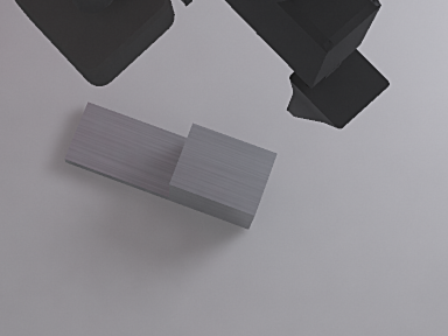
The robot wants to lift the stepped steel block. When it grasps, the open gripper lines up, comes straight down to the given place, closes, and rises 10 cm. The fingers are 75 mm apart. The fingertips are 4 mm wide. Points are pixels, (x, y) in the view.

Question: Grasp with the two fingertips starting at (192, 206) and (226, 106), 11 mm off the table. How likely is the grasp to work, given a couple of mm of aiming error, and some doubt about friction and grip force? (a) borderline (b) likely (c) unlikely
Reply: a
